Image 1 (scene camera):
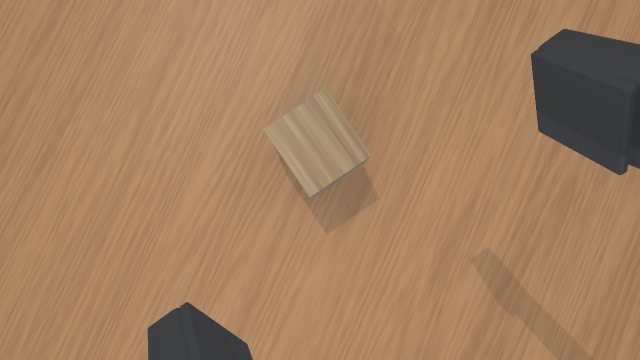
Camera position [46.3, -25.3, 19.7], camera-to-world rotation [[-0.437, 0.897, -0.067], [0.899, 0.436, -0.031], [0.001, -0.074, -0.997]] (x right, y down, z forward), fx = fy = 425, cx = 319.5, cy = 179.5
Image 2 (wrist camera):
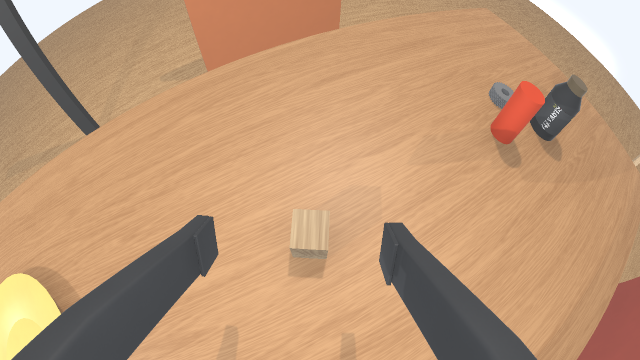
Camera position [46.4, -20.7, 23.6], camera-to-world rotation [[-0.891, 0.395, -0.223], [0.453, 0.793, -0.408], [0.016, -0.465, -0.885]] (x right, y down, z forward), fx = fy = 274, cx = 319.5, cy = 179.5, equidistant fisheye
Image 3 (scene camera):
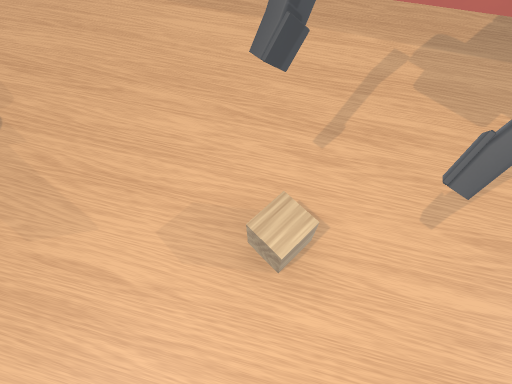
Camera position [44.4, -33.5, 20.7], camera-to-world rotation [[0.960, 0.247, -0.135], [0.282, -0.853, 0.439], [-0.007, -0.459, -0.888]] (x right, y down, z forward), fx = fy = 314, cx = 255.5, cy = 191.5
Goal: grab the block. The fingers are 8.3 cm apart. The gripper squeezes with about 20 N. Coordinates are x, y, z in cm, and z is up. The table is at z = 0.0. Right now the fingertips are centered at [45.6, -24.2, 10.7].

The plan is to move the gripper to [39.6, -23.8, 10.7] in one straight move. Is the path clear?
Yes

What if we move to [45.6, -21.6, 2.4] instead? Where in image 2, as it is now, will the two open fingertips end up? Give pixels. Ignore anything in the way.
[264, 294] and [373, 297]

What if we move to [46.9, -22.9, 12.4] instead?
[188, 260] and [380, 271]
